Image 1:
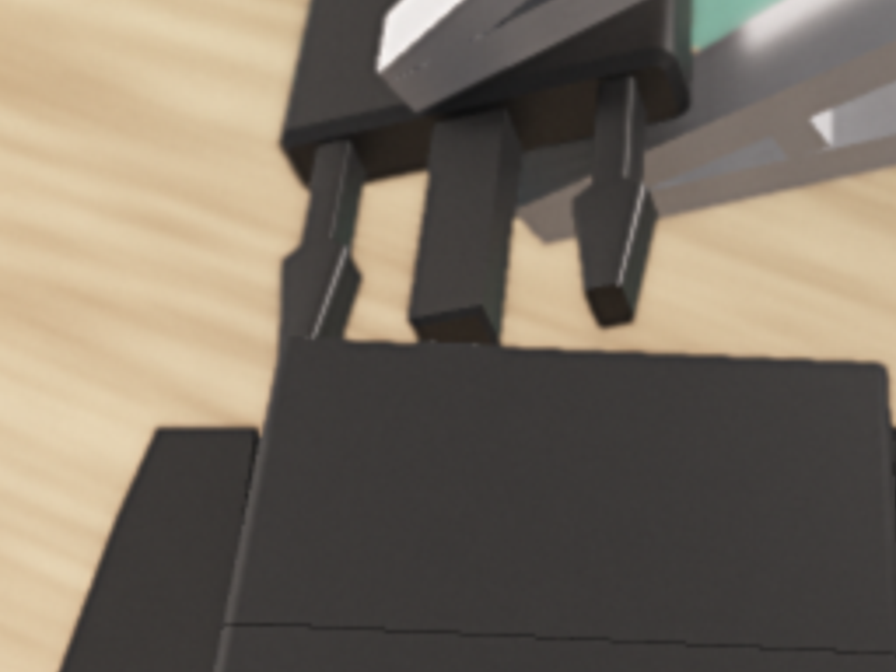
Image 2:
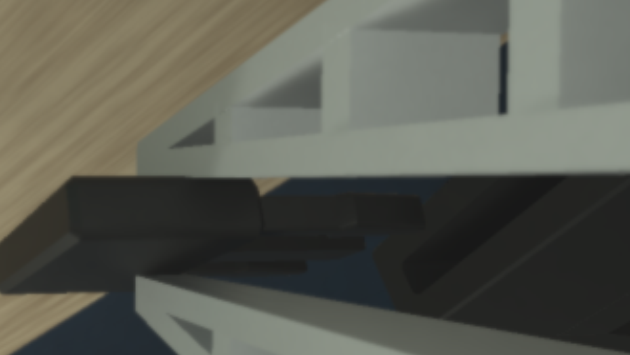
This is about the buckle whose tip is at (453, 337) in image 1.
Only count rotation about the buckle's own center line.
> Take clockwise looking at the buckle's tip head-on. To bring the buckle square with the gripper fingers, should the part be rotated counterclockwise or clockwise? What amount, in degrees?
17.6° counterclockwise
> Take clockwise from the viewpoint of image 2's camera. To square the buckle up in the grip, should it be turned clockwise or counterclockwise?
clockwise
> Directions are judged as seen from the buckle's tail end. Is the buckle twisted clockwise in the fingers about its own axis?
no
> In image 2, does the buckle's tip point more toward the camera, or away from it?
away
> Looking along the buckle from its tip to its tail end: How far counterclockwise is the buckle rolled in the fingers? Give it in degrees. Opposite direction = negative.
-17.6
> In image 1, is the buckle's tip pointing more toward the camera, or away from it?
toward
